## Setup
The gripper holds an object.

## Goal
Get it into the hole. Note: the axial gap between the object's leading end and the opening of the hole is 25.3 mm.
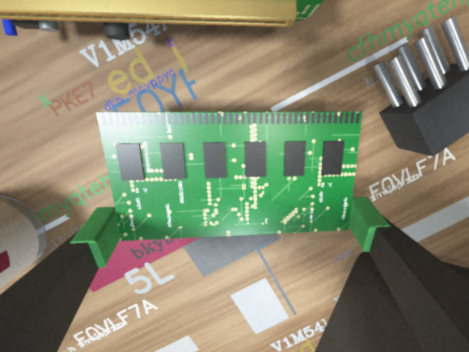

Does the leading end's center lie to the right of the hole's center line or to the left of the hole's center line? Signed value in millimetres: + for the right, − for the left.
28.9
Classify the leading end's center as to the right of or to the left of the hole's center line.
Right
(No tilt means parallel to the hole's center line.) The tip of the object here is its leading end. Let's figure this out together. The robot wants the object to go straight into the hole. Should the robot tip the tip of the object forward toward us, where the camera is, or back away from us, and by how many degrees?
Back away from us, 3 degrees.
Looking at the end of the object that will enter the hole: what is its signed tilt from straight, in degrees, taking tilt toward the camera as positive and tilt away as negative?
3°
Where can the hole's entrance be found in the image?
[131, 19]
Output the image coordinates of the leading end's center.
[236, 111]
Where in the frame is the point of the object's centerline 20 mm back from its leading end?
[237, 169]
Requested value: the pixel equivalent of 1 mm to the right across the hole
3.9
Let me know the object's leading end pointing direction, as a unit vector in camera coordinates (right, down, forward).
[0.00, -0.95, -0.33]
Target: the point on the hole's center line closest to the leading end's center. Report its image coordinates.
[142, 112]
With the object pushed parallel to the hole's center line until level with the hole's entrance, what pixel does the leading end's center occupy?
[233, 26]
